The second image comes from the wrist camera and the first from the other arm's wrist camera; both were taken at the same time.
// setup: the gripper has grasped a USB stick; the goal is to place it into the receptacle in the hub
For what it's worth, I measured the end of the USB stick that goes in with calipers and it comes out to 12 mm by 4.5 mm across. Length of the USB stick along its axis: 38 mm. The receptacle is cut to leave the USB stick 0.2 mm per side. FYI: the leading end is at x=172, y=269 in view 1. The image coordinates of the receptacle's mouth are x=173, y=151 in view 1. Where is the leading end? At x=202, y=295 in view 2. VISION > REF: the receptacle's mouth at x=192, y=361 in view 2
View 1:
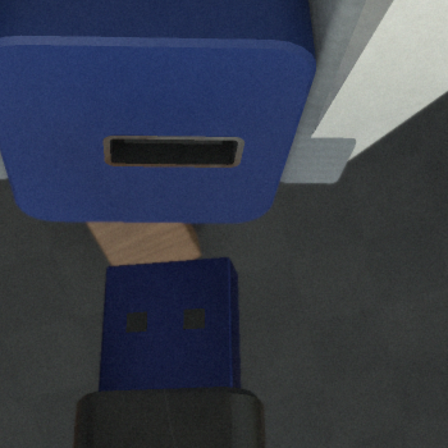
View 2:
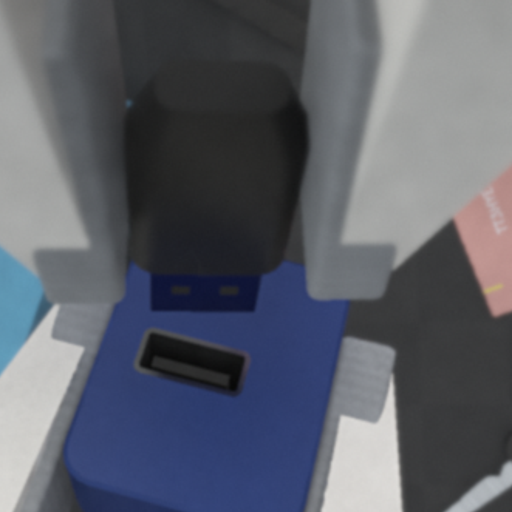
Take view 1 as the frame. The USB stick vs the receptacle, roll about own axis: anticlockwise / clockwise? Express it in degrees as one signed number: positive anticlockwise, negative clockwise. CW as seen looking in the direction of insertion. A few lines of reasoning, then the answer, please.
Across its leading end, its midline runs from x=112, y=273 to x=234, y=264
Matched to the receptacle, that would run from x=109, y=267 to x=235, y=271
So it's rolled about 16° anticlockwise
Answer: 16

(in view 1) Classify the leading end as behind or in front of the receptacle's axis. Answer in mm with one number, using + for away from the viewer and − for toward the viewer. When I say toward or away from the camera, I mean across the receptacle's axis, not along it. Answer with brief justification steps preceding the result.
View 1: leading end at x=172, y=269, receptacle at x=173, y=151
View 2: leading end at x=202, y=295, receptacle at x=192, y=361
Let g be the gap along the axis, d the offset away from view 1's camera, and s the offset to the right in view 1
s ≈ -0.2 mm
In view 1 it looks 11.2 mm out along the axis: 0.87 g + 0.49 d = 11.2
In view 2 it looks 7.6 mm out along the axis: 0.39 g + 0.9 d + 0.2 s = 7.6
Solving: g = 10.7 mm, d = 3.8 mm
Answer: 3.8

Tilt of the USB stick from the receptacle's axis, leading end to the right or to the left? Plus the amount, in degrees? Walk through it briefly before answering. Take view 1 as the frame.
Leading end at x=172, y=269
10 mm back along its center line: x=170, y=375
If it were straight, that would be at x=173, y=375
The difference has a component of 2.7 px to the left
At about 11.24 px/mm, that's 2.7 / 11.24 = 0.2 mm
Its rear end leans asin(0.2 / 10) = 1° that way, so its leading end points to the right
Answer: Right, 1°

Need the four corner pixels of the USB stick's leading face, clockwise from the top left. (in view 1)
x=105, y=265, x=230, y=255, x=238, y=273, x=119, y=281

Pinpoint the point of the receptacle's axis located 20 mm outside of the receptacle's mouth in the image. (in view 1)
x=174, y=355

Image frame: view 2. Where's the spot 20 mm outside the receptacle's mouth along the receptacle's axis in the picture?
x=194, y=286

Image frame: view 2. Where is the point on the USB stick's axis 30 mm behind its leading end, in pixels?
x=216, y=144

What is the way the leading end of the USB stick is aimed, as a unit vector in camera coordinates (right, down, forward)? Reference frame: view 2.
[-0.08, 0.53, 0.84]

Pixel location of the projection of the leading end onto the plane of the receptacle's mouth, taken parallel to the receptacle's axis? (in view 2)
x=201, y=334

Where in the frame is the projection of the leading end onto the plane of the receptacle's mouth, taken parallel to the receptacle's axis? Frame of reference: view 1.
x=171, y=170

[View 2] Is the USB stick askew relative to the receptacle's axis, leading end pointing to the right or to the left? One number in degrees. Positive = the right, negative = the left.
-1

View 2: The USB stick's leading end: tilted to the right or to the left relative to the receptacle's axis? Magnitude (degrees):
Left, 1°
